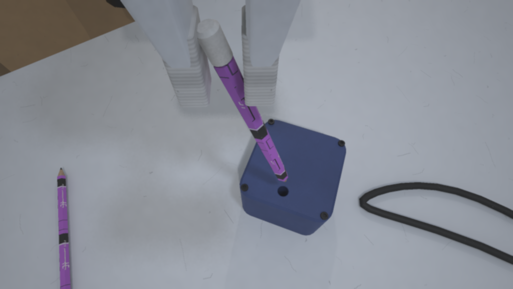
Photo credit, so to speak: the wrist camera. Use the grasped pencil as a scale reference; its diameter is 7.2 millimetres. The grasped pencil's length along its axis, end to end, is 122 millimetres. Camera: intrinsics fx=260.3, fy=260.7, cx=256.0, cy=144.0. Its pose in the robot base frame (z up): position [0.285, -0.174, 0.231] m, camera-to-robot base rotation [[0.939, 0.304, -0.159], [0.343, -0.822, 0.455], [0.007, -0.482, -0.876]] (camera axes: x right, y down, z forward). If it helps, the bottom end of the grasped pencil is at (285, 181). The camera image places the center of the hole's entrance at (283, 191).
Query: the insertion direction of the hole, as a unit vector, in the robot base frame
[0.00, 0.00, -1.00]

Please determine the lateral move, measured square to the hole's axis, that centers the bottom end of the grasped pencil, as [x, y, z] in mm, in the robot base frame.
[0.3, -0.8, 0.0]

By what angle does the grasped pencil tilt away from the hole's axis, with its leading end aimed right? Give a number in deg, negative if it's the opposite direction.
+15

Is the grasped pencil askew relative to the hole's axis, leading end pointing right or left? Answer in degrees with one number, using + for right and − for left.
+15

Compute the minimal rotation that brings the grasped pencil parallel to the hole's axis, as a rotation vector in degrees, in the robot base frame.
[-6, 15, 0]

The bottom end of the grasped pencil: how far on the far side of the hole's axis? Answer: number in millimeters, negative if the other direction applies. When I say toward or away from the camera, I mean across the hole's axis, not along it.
+0.8

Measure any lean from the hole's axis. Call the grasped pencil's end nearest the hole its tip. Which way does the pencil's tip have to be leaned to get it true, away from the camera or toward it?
Toward

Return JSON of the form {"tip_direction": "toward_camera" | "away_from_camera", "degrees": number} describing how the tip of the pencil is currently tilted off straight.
{"tip_direction": "away_from_camera", "degrees": 6}
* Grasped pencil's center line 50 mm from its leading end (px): (268, 147)
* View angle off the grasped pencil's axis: 22 degrees
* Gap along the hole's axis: 16.9 mm
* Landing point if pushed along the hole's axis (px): (282, 189)
